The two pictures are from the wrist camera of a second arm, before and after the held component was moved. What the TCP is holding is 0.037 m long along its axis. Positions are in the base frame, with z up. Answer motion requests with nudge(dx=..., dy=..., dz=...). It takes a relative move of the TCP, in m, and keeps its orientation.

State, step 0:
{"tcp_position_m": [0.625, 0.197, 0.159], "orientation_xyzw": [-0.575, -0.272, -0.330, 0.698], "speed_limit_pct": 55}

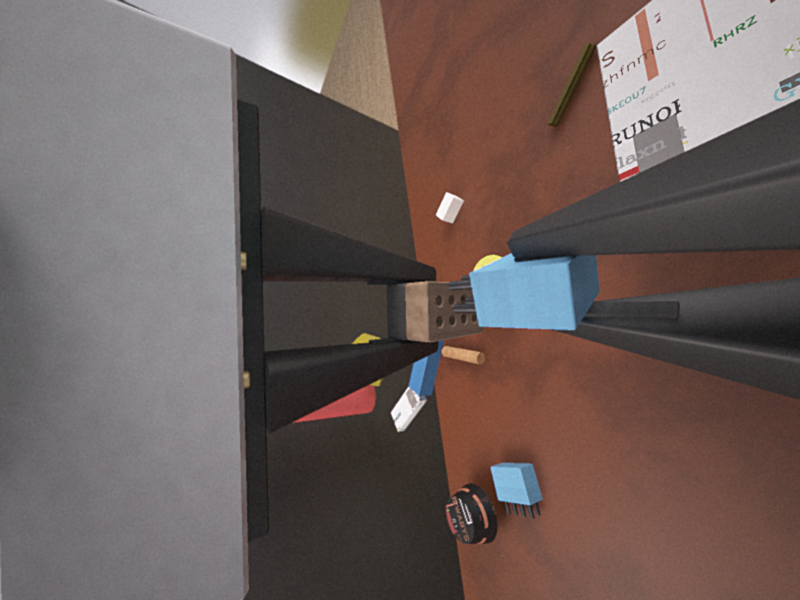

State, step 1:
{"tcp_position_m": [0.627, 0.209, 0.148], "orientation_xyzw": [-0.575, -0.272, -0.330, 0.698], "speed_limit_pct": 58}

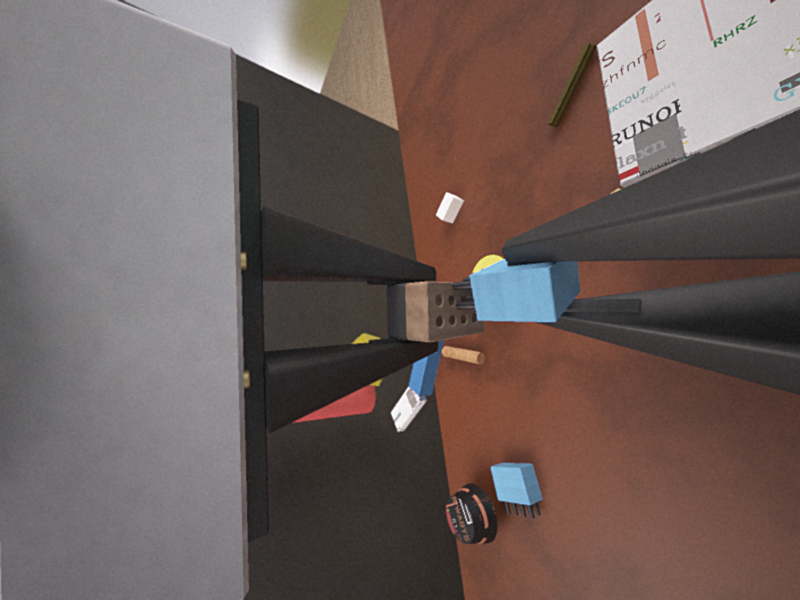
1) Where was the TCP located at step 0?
[0.625, 0.197, 0.159]
